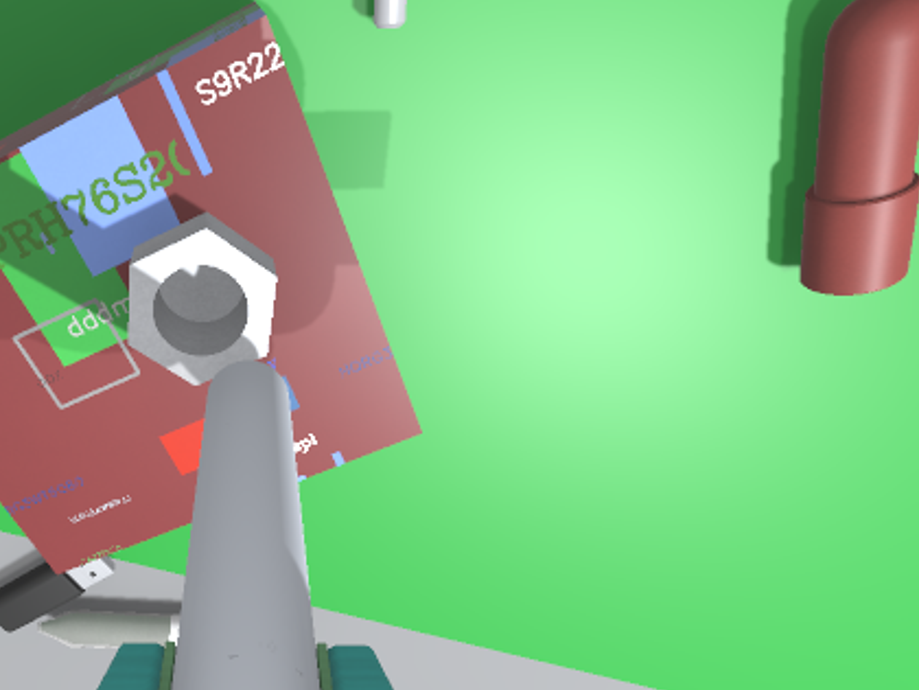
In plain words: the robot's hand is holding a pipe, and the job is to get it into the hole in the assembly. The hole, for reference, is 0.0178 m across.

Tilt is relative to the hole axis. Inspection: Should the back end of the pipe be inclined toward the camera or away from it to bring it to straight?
The back end should be inclined 5° away from the camera.
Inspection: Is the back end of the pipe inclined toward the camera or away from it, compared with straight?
The back end is inclined 5° toward the camera.
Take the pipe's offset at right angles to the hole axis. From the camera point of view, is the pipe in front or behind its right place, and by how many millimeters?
Behind, 13.9 mm
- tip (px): (247, 399)
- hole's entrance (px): (200, 311)
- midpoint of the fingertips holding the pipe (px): (245, 667)
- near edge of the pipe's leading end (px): (247, 360)
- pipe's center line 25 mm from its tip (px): (247, 462)
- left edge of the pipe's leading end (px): (207, 399)
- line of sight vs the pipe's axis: 23 degrees
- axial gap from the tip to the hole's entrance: 8.7 mm
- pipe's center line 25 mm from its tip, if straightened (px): (253, 473)
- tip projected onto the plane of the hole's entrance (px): (246, 378)
